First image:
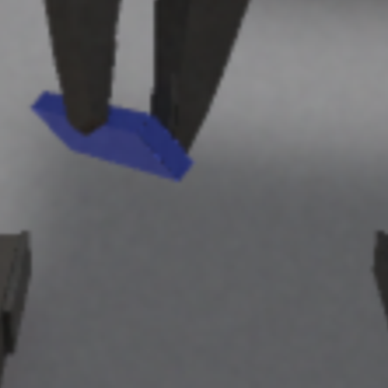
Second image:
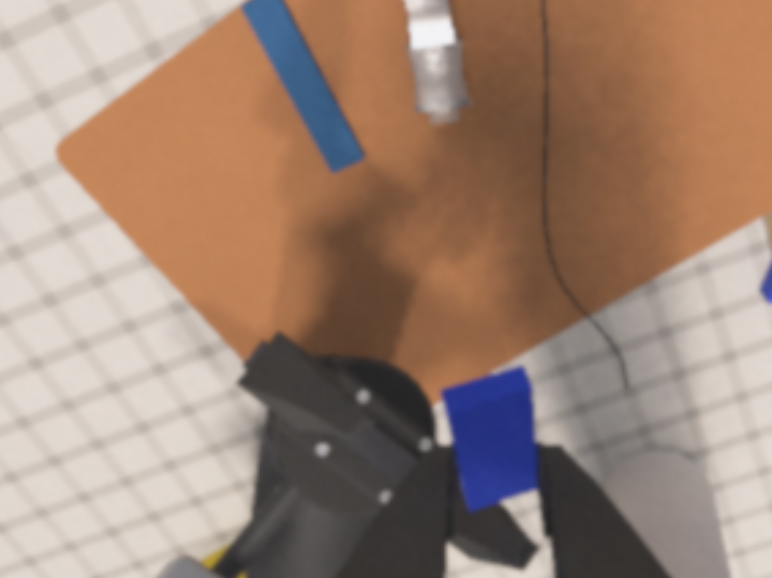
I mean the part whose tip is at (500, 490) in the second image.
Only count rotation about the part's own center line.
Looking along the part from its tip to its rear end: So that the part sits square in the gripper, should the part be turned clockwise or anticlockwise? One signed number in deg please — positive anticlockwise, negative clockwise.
+17
